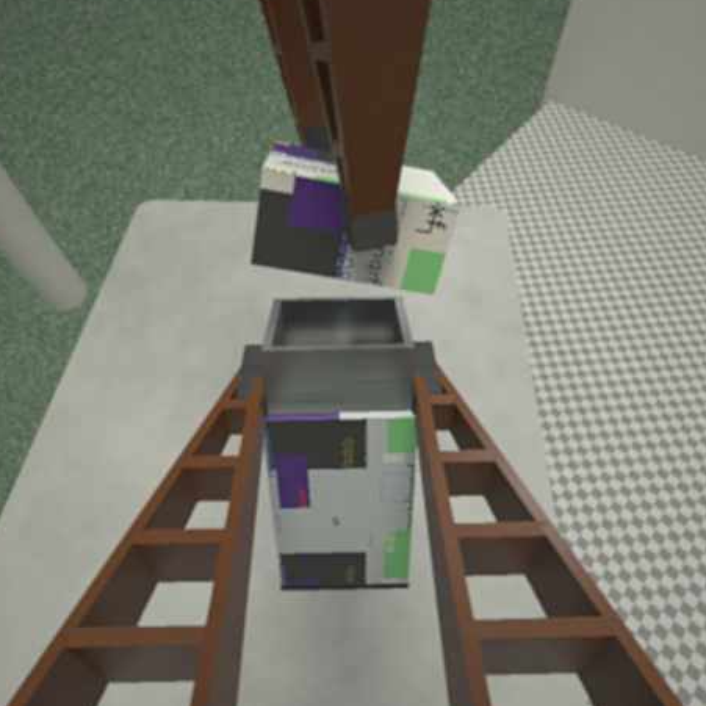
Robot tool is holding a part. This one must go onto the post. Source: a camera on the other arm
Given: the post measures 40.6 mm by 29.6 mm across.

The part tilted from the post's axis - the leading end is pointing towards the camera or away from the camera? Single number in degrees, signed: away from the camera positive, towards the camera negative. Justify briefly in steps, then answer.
If it were straight, the part would be seen about 67° from end-on
It's seen about 69° from end-on
Its back end leans 69 - 67 = 2° away from the camera, so its leading end points towards the camera
So: -2
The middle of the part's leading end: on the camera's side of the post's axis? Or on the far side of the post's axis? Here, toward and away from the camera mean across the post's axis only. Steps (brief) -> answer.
Leading end at x=341, y=254, post at x=337, y=320
Gap along the axis ≈ 20.0 mm
Pushed straight on, it lands at x=343, y=316
Its miss has a component of 3.6 px away from the camera
Scale that way ≈ 1.72 px/mm
Offset = 3.6 / 1.72 = 2.1 mm
So: Far side
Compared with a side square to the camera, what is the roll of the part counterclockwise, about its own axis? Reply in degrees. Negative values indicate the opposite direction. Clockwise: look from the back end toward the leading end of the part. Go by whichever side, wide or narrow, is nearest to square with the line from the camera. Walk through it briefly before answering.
Across its leading end, its midline runs from x=258, y=239 to x=421, y=267
Square to the camera, that would run from x=260, y=236 to x=422, y=271
So it's rolled about 6° counterclockwise
So: 6
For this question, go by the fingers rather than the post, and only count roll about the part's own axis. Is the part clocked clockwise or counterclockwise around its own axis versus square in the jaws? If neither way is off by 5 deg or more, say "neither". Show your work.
Across its leading end, its midline runs from x=258, y=239 to x=421, y=267
Square in the fingers, that would run from x=258, y=246 to x=417, y=260
So it's rolled about 13° clockwise
So: Clockwise
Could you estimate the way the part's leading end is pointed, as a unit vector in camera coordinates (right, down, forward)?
[-0.19, 0.89, 0.42]
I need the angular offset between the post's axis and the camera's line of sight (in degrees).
60 deg
